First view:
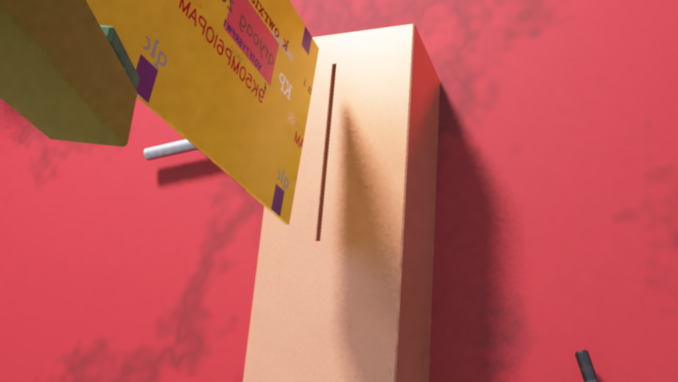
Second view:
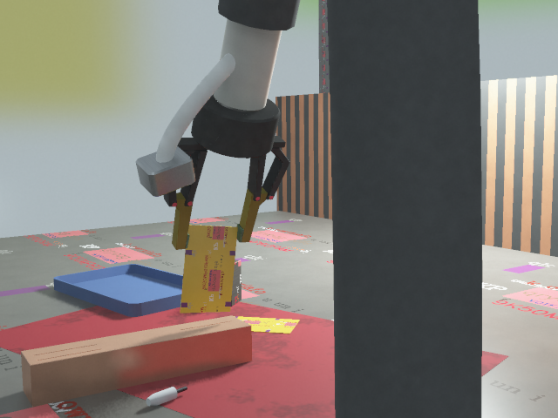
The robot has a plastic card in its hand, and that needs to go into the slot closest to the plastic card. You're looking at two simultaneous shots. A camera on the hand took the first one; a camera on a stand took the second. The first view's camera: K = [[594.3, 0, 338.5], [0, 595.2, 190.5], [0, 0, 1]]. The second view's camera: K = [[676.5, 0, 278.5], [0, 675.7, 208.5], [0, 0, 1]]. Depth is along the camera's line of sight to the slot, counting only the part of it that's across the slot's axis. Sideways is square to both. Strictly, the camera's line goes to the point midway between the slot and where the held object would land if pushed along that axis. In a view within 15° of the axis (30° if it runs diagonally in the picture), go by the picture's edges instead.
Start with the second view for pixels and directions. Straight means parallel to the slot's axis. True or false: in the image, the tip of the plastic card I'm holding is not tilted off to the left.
False
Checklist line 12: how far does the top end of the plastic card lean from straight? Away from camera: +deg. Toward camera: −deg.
3.4°
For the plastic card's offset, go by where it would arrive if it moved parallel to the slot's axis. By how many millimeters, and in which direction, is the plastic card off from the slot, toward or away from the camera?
1.1 mm away from the camera
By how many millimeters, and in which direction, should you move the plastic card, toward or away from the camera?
1.1 mm toward the camera
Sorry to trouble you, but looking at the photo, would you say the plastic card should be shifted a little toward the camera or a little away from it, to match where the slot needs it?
toward
